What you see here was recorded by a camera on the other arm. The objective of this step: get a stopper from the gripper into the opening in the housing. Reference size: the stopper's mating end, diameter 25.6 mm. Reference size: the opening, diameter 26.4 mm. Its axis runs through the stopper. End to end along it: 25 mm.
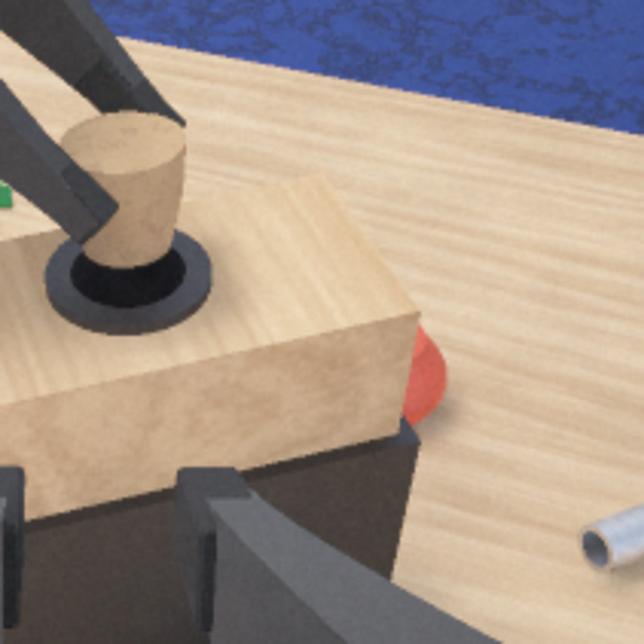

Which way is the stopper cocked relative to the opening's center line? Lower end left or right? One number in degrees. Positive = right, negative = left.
1

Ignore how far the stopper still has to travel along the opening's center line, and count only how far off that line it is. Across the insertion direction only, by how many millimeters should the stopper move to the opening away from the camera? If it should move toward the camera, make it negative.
-2.5 mm

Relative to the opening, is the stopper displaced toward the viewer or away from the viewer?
Away from the viewer

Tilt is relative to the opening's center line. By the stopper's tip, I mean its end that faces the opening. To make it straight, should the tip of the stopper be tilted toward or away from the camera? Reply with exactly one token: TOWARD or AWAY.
AWAY

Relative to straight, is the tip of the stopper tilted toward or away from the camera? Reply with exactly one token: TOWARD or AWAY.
TOWARD

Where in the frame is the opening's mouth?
[127, 271]

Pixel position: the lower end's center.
[126, 242]

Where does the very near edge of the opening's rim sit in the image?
[128, 308]

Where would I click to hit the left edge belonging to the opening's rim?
[70, 273]

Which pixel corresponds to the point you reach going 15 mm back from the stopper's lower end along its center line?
[124, 183]

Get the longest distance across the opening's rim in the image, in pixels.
115

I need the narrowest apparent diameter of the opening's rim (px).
71

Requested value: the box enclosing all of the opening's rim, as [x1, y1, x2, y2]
[70, 236, 185, 308]

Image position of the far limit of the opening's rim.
[127, 236]

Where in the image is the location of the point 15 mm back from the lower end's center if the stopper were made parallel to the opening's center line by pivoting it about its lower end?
[125, 186]

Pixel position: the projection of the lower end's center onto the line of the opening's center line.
[127, 249]

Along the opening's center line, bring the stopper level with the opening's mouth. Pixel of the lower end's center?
[127, 264]

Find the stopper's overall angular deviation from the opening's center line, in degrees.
5

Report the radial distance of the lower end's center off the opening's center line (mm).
2.5
